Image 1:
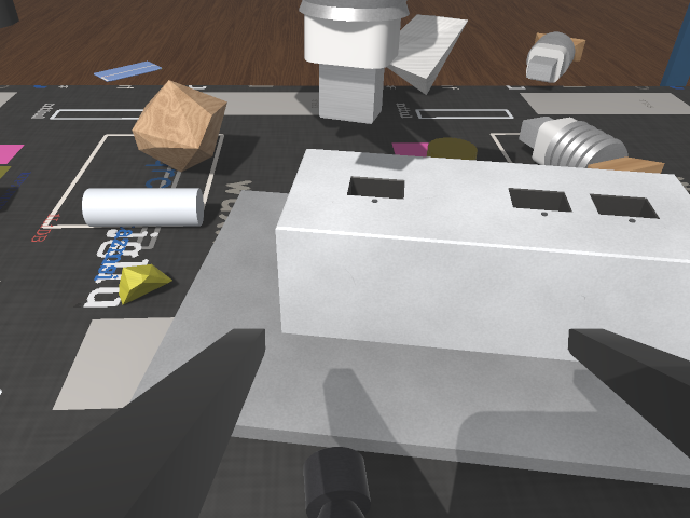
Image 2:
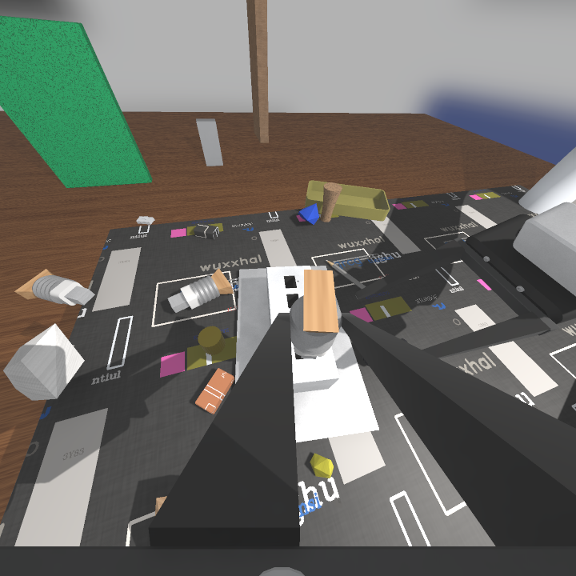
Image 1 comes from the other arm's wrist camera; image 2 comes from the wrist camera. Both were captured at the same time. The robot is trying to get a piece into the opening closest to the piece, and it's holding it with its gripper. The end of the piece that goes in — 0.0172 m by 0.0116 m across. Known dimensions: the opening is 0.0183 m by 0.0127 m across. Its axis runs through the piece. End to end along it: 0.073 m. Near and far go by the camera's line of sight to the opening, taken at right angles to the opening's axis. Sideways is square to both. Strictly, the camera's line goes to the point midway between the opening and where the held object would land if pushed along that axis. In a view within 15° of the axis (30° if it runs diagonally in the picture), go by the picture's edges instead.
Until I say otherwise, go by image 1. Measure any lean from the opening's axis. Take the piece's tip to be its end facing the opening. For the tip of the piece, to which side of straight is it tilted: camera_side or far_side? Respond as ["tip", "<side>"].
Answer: ["tip", "camera_side"]
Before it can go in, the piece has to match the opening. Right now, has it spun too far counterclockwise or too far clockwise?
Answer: clockwise
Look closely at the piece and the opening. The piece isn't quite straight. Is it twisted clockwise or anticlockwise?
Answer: clockwise
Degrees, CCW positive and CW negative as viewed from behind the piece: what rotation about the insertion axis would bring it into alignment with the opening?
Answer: 10°
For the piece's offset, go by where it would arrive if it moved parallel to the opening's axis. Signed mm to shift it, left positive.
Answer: -9.6 mm
